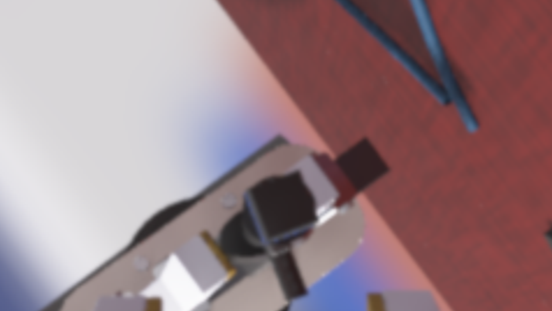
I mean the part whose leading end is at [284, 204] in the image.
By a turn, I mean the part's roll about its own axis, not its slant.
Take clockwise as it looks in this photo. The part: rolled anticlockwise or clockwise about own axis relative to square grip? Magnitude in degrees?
15° clockwise
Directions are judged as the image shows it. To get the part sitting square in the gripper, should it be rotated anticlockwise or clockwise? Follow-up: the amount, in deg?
15° anticlockwise
